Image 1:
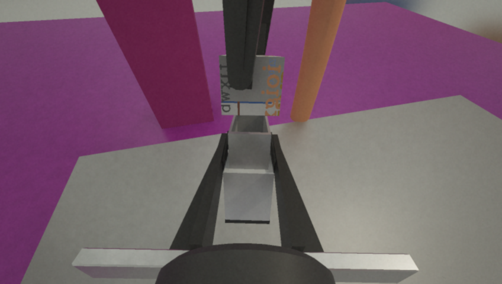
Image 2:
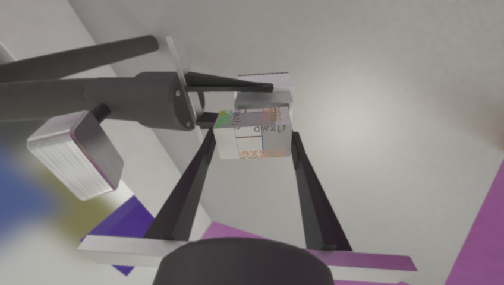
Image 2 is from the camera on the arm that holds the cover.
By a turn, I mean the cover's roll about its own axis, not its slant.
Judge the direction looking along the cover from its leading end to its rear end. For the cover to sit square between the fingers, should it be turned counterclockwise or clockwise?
counterclockwise
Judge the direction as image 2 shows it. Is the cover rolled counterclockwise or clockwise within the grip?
counterclockwise
